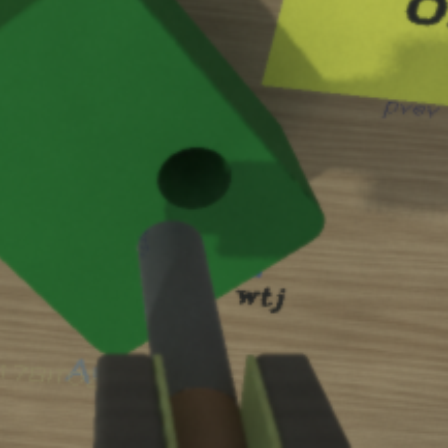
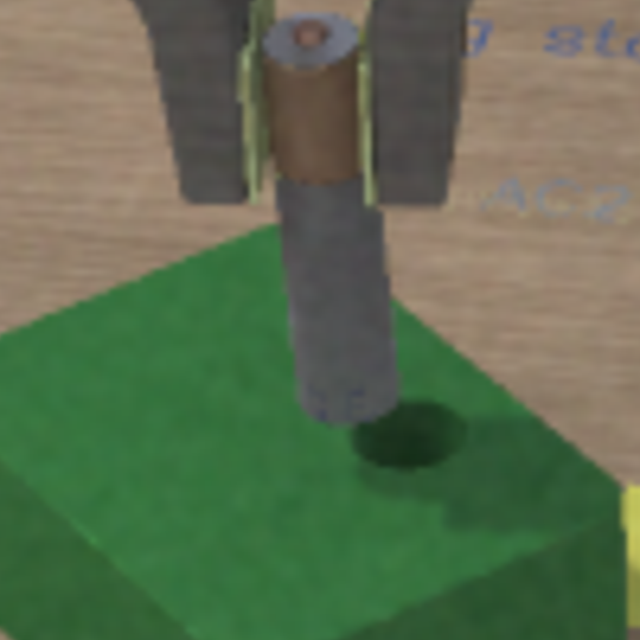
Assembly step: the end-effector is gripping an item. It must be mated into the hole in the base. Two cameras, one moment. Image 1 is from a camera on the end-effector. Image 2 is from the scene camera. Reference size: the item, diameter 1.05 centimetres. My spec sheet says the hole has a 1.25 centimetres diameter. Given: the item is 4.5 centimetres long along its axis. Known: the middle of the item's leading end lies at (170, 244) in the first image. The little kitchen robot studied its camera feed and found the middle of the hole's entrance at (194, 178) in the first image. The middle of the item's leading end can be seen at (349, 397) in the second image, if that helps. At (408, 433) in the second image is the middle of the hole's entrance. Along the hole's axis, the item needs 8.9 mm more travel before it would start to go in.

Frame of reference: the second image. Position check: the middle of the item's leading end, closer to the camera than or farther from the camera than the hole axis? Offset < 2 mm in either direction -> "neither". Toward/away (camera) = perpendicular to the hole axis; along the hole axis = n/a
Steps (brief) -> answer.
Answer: The second image: leading end at (349, 397), hole at (408, 433)
The first image: leading end at (170, 244), hole at (194, 178)
Let g be the gap along the axis, d the offset away from the second image's camera, and s the offset to the right in the second image
s ≈ -5.8 mm
In the second image it looks 4.1 mm out along the axis: 0.81 g + 0.59 d = 4.1
In the first image it looks 8.8 mm out along the axis: 0.62 g - 0.78 d + 0.13 s = 8.8
Solving: g = 8.9 mm, d = -5.2 mm
=> closer

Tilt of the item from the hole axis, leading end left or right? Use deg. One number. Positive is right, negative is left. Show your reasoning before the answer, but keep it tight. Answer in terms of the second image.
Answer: Leading end at (349, 397)
30 mm back along its center line: (323, 156)
If it were straight, that would be at (333, 151)
The difference has a component of 10.0 px left
At about 10.09 px/mm, that's 10.0 / 10.09 = 1.0 mm
Its back end leans asin(1.0 / 30) = 2° that way, so its leading end points right
=> 2

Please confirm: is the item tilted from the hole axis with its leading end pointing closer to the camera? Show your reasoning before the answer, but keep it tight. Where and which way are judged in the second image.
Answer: If it were straight, the item would be seen about 54° from end-on
It's seen about 53° from end-on
Its back end leans 54 - 53 = 1° closer to the camera, so its leading end points farther from the camera
=> no

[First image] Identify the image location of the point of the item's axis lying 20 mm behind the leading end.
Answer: (187, 348)

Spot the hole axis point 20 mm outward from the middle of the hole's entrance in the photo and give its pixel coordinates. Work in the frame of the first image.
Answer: (219, 264)

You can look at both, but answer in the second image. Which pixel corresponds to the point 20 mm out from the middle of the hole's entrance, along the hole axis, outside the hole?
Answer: (399, 275)

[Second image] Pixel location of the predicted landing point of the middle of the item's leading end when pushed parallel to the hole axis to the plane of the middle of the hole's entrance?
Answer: (354, 466)

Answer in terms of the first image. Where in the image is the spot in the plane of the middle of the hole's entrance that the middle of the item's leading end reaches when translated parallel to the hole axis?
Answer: (162, 208)

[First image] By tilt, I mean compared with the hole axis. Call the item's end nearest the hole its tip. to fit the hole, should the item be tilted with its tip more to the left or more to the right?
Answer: left

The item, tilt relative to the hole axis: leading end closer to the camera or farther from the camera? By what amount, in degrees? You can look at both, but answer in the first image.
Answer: 1° closer
